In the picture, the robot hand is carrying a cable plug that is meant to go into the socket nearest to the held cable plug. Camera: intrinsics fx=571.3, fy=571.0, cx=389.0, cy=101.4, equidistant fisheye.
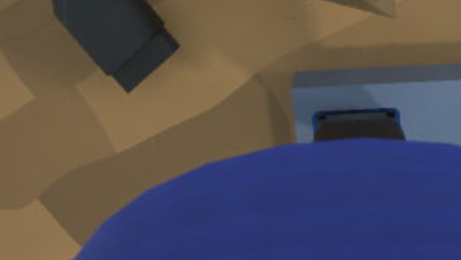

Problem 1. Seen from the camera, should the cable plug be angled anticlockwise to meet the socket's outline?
Yes
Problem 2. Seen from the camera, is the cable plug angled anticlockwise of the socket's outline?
No
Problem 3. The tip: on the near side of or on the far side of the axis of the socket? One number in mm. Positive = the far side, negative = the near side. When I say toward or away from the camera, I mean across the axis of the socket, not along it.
-0.1
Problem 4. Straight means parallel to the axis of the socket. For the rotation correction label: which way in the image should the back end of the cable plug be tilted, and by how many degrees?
Left, 4.8°
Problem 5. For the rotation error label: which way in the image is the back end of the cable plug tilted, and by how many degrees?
Right, 4.8°
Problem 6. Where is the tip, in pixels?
(356, 127)
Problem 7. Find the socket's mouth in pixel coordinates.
(356, 123)
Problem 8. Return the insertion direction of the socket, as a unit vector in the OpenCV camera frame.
[-0.04, -0.42, 0.91]
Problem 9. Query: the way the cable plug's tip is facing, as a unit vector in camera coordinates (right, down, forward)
[-0.13, -0.39, 0.91]
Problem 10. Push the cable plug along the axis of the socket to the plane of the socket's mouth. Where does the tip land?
(356, 123)
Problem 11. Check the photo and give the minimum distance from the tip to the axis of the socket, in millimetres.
0.1 mm
